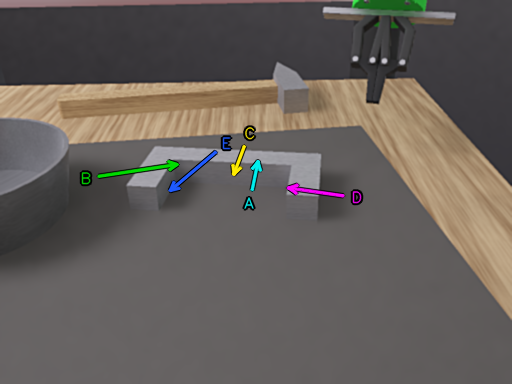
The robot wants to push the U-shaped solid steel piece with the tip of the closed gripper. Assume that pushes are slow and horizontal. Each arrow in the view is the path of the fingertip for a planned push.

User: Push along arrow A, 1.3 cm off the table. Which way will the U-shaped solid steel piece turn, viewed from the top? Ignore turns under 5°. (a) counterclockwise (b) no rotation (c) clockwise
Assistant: a
